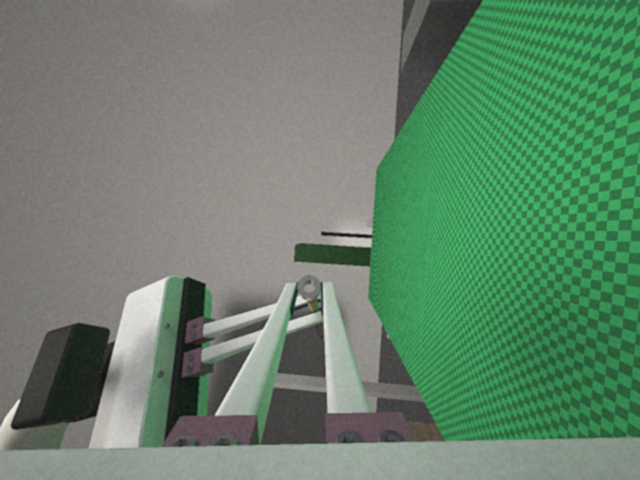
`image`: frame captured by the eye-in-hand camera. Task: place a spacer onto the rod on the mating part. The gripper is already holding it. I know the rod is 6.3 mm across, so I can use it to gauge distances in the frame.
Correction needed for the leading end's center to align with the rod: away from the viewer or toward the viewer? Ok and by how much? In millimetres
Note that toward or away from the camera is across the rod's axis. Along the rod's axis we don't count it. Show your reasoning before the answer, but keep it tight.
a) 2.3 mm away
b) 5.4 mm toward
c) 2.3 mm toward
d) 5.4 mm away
Leading end at (309, 289), rod at (311, 299)
Gap along the axis ≈ 2.3 mm
Pushed straight on, it lands at (309, 290)
Its miss has a component of 8.2 px away from the viewer
Scale that way ≈ 1.52 px/mm
Offset = 8.2 / 1.52 = 5.4 mm
Answer: b
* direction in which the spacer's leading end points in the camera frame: [0.01, 0.47, 0.88]
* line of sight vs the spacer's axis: 16°
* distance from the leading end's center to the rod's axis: 5.4 mm
